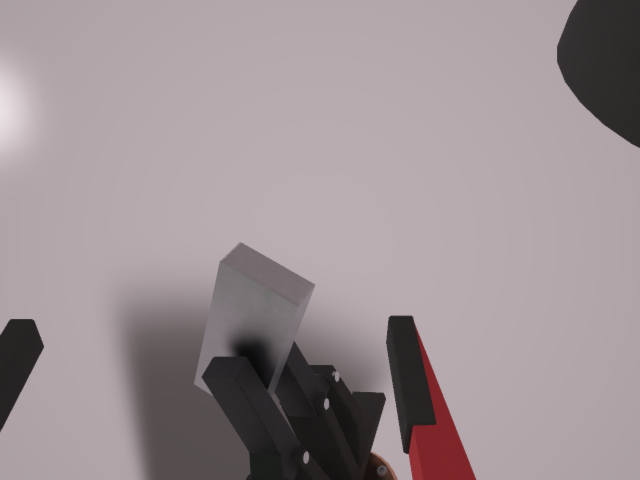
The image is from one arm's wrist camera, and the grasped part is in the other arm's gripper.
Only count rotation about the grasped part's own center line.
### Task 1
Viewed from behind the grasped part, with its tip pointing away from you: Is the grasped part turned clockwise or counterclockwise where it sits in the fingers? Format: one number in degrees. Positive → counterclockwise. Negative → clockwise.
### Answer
+8

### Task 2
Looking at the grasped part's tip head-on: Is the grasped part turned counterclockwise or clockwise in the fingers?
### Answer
clockwise
